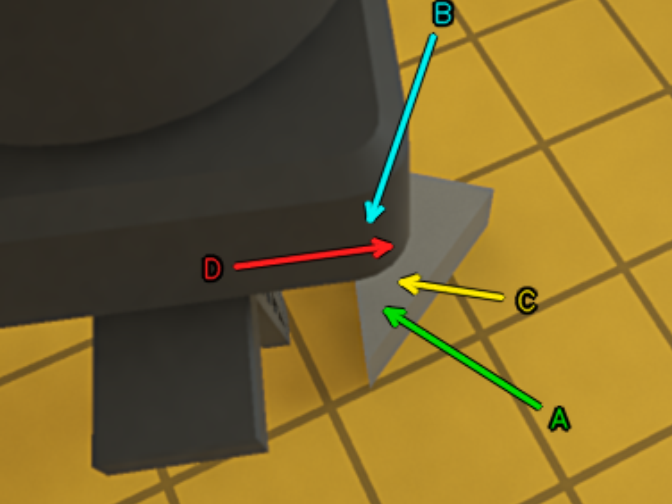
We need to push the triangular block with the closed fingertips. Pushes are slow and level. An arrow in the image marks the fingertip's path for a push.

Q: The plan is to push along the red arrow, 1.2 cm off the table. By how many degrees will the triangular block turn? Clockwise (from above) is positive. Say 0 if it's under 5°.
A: 0
